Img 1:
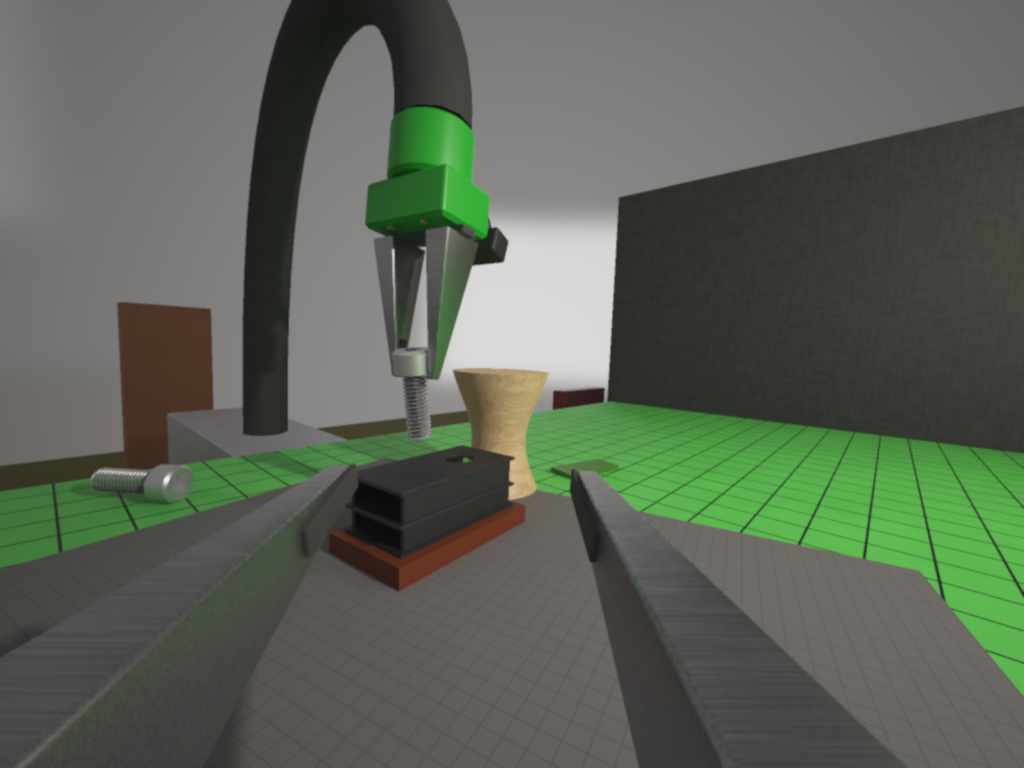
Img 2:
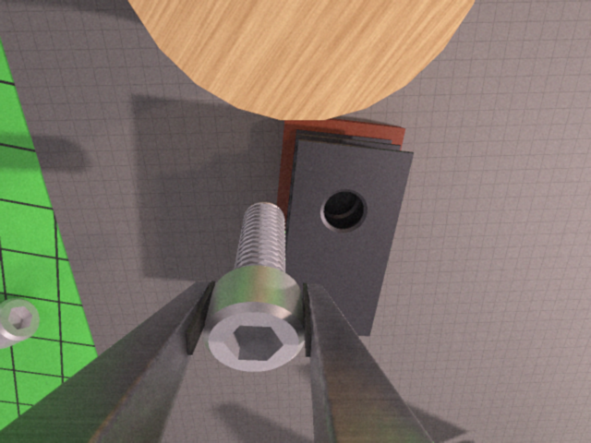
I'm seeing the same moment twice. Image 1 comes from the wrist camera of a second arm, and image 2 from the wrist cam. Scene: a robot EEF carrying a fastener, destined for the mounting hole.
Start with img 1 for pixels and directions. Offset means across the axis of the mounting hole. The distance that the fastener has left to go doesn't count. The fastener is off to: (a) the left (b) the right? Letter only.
a
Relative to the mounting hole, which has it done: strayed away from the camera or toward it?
away
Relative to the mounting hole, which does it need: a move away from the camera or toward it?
toward
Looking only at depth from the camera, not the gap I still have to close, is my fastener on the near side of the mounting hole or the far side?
It's on the far side.
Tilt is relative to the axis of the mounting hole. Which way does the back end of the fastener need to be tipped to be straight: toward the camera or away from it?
The back end needs to be tipped away from the camera.
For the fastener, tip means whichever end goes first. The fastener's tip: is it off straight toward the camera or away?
Away, by 8°.
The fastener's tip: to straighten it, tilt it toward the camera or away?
Toward, by 8°.
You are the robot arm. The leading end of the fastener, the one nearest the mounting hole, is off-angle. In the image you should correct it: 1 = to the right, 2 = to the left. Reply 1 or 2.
2
